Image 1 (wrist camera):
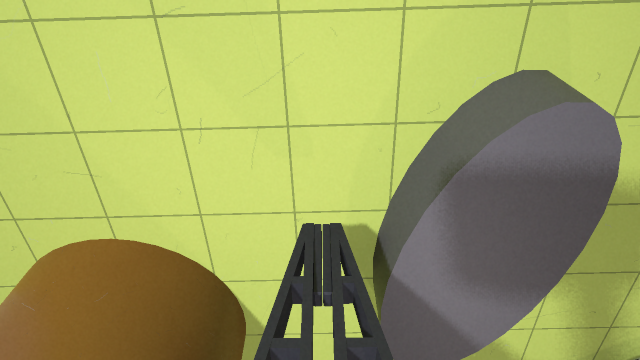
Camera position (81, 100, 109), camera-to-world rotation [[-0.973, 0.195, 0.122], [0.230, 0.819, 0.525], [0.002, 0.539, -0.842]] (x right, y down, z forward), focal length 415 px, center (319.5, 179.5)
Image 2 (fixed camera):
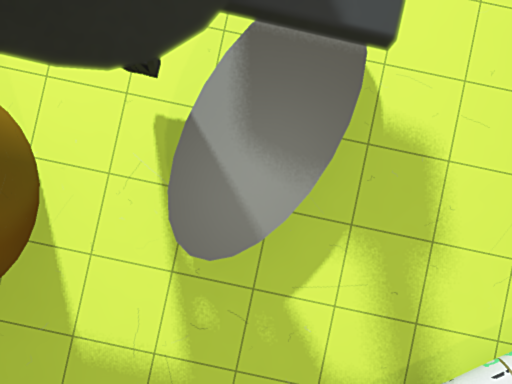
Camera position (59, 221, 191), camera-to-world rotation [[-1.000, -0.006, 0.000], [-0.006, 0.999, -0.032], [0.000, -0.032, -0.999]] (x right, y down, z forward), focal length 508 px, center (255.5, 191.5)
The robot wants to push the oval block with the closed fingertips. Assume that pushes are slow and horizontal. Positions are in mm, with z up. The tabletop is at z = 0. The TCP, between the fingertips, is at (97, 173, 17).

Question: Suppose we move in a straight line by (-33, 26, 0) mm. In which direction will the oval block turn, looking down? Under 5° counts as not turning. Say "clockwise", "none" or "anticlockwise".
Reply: anticlockwise

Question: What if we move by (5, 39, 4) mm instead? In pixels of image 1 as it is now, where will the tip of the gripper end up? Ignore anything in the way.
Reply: (335, 328)
